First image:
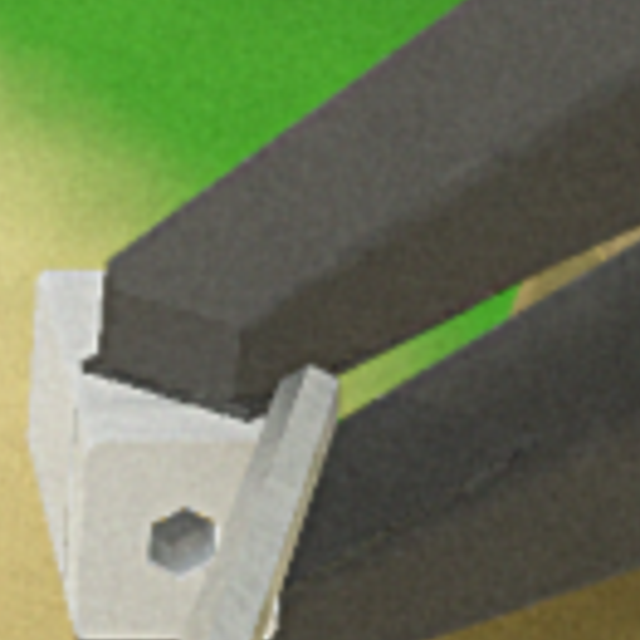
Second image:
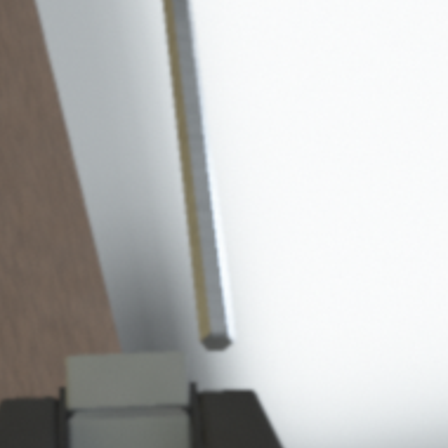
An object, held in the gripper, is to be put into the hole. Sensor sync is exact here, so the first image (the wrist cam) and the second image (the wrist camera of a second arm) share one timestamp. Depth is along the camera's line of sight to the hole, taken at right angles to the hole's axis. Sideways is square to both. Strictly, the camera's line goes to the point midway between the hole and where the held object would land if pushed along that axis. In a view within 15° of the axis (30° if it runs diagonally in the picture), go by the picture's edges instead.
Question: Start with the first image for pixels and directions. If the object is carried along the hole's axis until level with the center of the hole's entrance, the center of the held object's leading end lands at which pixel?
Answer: (308, 390)

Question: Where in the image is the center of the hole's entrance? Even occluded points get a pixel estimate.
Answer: (182, 543)

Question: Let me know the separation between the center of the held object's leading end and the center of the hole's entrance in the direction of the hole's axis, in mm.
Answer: 0.6 mm

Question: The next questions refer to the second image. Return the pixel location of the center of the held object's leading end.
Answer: (217, 343)

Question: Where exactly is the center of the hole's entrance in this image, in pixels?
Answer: (127, 369)

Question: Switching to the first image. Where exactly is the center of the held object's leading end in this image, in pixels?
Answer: (310, 394)

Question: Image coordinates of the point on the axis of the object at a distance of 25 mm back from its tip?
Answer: (234, 606)

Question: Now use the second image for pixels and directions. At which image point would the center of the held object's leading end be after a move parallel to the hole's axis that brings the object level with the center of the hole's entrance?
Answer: (218, 349)

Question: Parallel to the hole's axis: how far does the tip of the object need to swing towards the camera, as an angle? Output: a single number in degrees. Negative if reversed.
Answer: -18

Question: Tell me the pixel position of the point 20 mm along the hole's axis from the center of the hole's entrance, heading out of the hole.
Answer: (119, 182)

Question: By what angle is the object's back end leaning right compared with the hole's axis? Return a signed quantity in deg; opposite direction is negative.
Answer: -2

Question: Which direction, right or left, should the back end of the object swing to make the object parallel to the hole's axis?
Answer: right

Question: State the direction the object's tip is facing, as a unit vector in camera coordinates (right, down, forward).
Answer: [0.08, 0.82, -0.56]

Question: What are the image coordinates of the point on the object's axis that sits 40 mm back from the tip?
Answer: (182, 46)

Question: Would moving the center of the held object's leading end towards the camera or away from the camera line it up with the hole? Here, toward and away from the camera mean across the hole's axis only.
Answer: away
